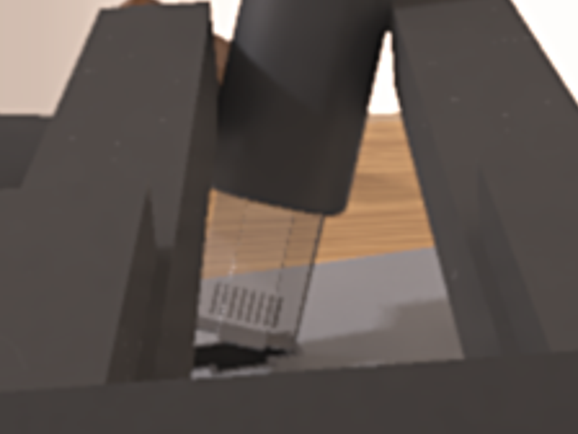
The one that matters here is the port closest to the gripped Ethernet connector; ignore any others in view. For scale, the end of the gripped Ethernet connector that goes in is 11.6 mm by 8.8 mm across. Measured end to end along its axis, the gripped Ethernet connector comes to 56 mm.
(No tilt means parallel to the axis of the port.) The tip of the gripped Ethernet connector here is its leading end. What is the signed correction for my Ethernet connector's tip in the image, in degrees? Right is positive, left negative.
19°
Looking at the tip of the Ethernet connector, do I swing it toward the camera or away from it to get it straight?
Away
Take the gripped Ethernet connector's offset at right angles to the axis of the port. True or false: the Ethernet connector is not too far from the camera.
True
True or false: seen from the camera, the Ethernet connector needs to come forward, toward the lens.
False
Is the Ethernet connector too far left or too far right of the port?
right
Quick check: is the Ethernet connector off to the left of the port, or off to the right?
It's off to the right.
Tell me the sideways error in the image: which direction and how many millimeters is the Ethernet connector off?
Right, 1 mm
